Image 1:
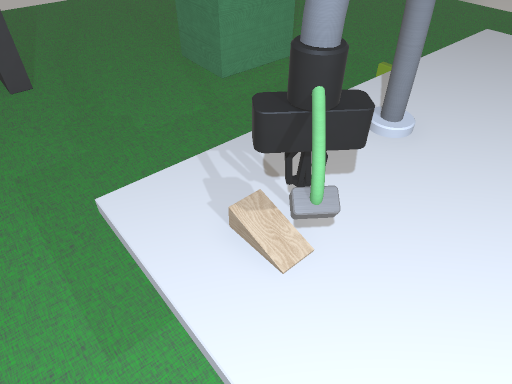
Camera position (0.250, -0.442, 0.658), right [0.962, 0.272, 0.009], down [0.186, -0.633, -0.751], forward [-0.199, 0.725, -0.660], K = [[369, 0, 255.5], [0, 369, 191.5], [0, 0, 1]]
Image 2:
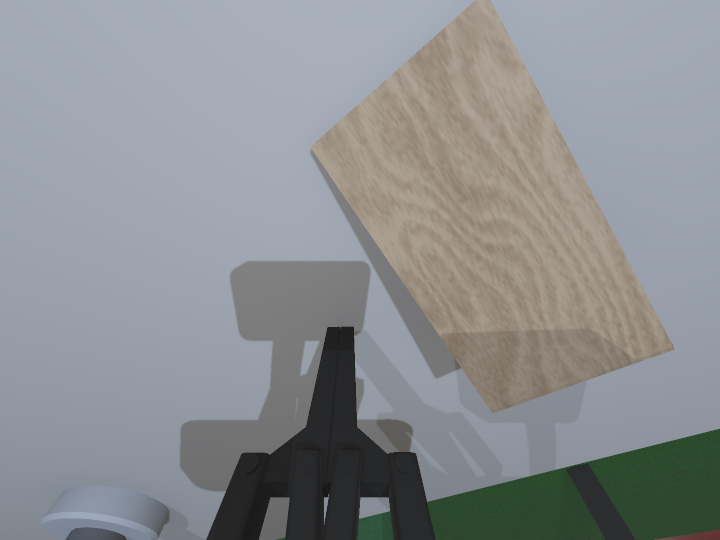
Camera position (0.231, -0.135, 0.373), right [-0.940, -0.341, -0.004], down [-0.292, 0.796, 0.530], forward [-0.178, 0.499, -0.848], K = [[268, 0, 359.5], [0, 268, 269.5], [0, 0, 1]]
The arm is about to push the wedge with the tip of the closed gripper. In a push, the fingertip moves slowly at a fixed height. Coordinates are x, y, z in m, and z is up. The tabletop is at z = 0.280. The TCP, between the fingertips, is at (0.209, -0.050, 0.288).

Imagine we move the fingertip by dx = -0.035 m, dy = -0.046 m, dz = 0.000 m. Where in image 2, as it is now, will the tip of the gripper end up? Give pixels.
(466, 276)

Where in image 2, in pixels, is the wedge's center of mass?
(498, 268)

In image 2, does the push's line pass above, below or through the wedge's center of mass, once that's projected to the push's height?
Through it

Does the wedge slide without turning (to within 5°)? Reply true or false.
true
